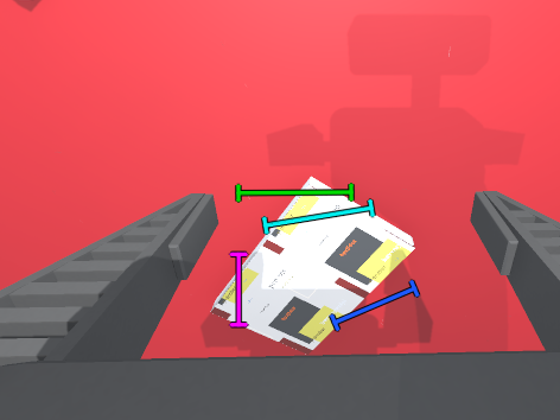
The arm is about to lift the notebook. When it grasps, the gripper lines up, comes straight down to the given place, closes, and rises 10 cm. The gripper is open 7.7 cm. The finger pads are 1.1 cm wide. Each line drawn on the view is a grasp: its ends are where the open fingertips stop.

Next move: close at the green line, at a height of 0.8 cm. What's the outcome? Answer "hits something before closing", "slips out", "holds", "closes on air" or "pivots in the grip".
slips out
